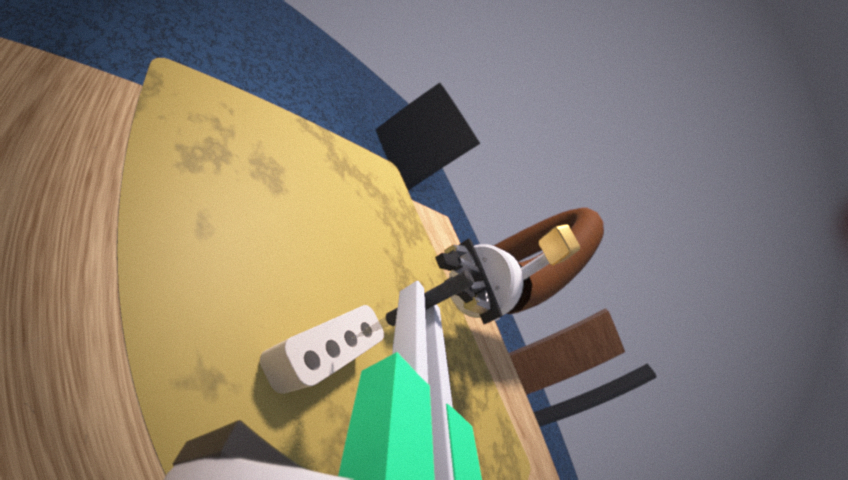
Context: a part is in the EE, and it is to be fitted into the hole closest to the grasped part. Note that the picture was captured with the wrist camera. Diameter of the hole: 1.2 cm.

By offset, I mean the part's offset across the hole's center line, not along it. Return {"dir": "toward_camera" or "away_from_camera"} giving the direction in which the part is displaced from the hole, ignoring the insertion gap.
{"dir": "away_from_camera"}

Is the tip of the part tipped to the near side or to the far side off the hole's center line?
near side

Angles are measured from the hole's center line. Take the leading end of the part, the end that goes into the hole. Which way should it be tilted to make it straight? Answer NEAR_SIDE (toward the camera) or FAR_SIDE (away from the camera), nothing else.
FAR_SIDE

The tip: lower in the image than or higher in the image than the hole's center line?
higher

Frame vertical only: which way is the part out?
Toward the top
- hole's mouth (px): (333, 348)
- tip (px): (351, 339)
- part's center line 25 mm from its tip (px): (383, 323)
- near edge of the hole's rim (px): (326, 351)
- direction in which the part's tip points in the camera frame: [-0.81, 0.50, 0.29]
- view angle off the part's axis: 52 deg
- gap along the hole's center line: 15.6 mm
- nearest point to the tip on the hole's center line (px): (350, 341)
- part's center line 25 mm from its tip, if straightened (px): (382, 325)
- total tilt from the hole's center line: 4 deg
